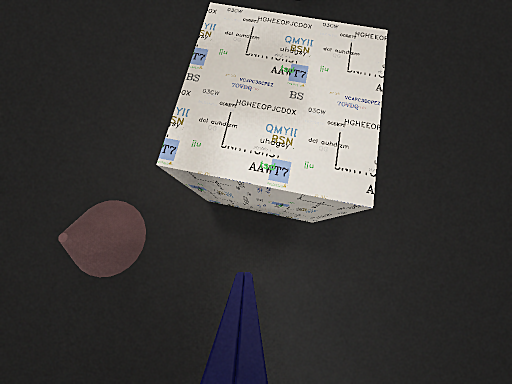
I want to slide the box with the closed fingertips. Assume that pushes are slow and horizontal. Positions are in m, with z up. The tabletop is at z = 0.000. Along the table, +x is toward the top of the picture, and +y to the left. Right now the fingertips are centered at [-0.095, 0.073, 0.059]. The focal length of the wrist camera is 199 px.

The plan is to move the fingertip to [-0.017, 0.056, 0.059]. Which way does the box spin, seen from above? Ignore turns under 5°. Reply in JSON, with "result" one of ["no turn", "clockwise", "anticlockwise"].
{"result": "no turn"}

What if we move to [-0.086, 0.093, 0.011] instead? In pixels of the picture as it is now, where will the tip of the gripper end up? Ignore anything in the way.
[223, 251]

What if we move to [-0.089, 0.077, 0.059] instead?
[238, 262]

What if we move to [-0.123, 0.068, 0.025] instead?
[254, 308]
